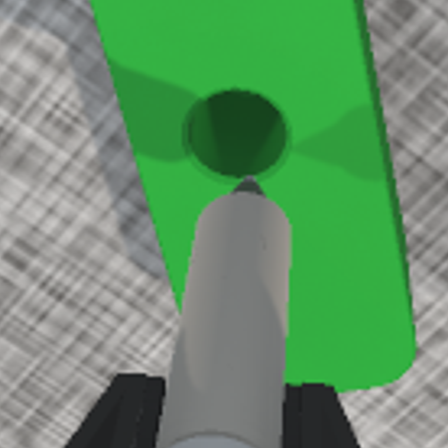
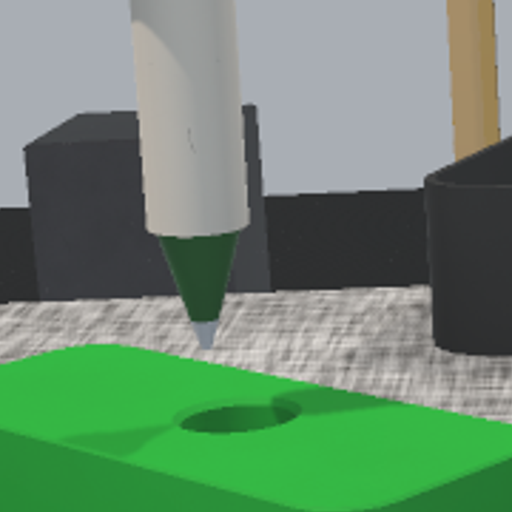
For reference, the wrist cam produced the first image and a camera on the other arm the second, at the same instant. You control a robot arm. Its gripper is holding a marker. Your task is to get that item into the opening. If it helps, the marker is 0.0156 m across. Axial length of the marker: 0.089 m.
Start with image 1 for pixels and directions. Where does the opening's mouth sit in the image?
[236, 137]

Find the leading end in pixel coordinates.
[249, 179]

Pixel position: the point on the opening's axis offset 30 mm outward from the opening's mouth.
[225, 222]

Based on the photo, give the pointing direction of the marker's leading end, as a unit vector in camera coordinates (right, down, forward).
[0.07, -0.45, 0.89]

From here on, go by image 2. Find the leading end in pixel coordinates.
[206, 349]

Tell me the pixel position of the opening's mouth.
[237, 414]

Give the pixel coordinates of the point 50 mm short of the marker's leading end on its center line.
[184, 25]

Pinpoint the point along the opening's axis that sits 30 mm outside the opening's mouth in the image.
[221, 226]

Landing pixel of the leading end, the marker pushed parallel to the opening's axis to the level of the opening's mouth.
[212, 414]

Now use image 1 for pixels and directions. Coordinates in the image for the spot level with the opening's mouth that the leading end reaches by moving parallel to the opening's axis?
[253, 150]

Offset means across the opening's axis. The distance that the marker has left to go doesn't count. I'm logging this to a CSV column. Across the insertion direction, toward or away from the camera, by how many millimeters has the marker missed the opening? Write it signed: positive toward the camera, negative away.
-2

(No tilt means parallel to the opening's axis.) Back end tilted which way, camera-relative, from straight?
Toward the camera.

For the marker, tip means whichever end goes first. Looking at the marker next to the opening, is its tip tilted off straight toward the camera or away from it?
Its tip is tilted off away from the camera.

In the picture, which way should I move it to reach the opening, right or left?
left

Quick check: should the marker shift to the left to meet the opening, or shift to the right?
It should shift to the left.
